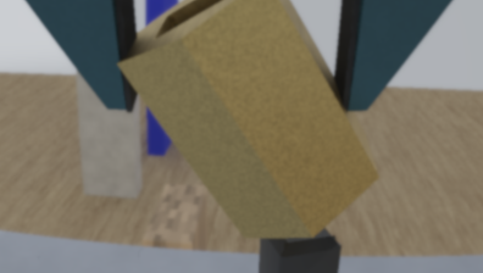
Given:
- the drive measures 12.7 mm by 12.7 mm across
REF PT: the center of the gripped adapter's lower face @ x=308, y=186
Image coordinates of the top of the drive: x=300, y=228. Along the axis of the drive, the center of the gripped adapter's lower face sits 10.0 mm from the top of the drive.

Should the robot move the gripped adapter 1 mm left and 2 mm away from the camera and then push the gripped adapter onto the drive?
Not yet. Swing the gripped adapter's top 31 deg right and 14 deg away from the camera, pivoting on its lower end. Turn it 22 deg counterclockwise, as seen from its top. Then make that move, and guide it straight on.
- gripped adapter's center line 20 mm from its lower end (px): x=254, y=101
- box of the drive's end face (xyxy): [266, 213, 336, 245]
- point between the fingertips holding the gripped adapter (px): x=237, y=98
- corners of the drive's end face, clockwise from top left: x=266, y=219, x=314, y=213, x=336, y=237, x=285, y=245
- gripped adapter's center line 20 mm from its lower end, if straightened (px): x=315, y=80
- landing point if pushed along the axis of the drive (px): x=304, y=232
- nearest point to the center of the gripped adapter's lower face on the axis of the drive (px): x=304, y=182
